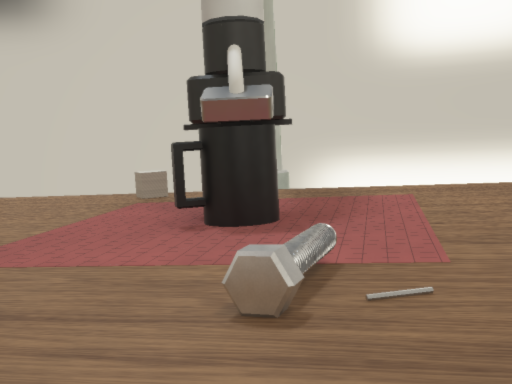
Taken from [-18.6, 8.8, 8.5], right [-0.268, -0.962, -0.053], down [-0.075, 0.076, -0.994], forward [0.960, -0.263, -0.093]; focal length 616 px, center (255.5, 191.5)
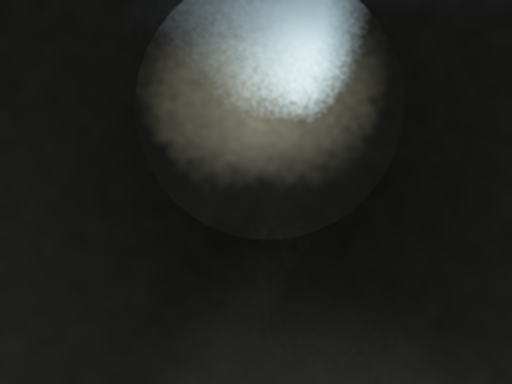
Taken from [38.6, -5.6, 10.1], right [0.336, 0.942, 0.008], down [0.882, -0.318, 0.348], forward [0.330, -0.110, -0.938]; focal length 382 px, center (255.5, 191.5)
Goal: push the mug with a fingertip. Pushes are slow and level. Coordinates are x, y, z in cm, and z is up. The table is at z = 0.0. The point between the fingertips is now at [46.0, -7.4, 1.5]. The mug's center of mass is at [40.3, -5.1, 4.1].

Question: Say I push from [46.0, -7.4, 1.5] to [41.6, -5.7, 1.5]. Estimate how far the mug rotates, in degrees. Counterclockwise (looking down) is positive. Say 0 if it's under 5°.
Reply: 0
